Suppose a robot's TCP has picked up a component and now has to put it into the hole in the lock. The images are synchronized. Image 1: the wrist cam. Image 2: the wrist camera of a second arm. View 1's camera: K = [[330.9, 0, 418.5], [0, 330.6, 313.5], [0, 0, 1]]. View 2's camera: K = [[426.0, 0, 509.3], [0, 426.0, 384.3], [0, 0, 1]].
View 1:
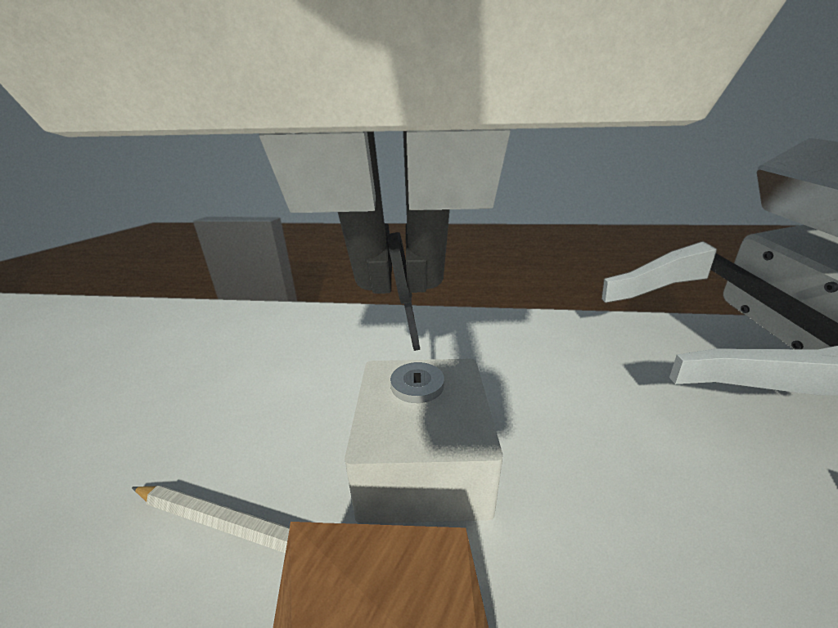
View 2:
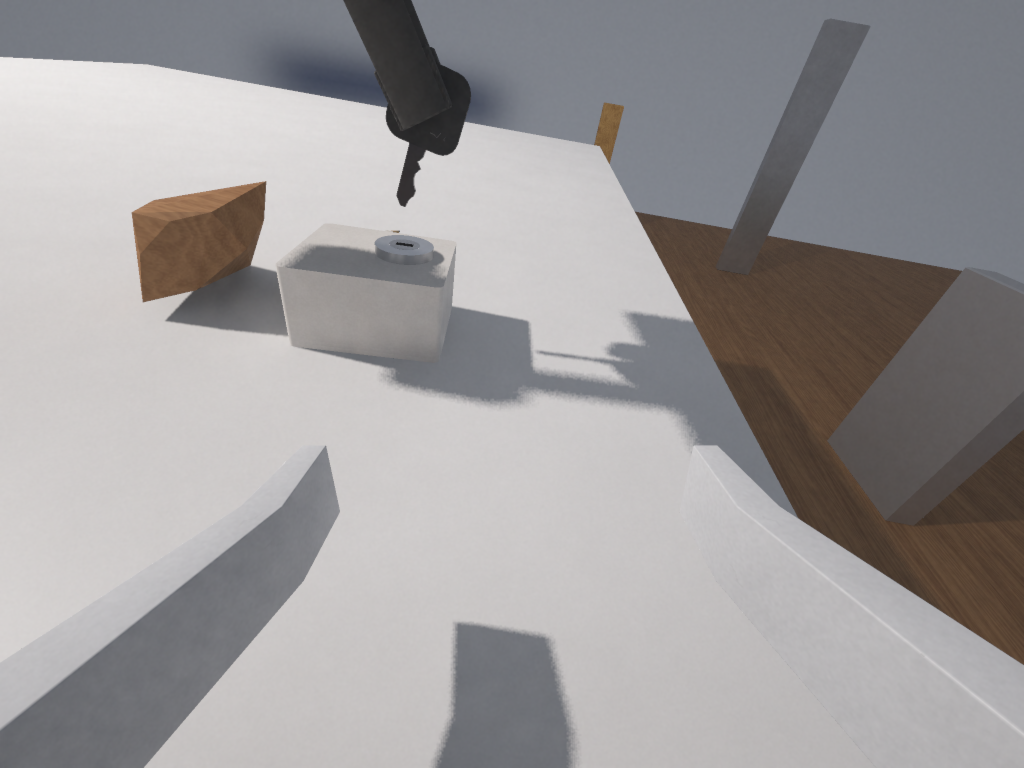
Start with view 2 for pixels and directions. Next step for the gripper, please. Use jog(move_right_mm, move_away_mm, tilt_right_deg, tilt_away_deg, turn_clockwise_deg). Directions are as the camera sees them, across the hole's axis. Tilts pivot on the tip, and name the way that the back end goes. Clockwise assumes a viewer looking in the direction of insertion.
jog(0.7, 0.1, -15, -7, 1)
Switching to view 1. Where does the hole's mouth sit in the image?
(417, 377)
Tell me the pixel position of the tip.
(417, 349)
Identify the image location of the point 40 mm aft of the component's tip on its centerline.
(398, 256)
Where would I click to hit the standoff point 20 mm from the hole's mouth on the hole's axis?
(416, 339)
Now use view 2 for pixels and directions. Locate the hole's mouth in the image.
(404, 244)
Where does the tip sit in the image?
(403, 205)
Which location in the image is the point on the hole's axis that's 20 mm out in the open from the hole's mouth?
(404, 194)
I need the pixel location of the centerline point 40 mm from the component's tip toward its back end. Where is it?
(432, 93)
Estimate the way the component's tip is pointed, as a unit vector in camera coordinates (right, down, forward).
[-0.36, 0.84, 0.40]
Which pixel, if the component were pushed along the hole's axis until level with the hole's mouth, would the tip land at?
(403, 244)
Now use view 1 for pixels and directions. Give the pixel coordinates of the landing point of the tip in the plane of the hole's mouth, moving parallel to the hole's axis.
(417, 378)
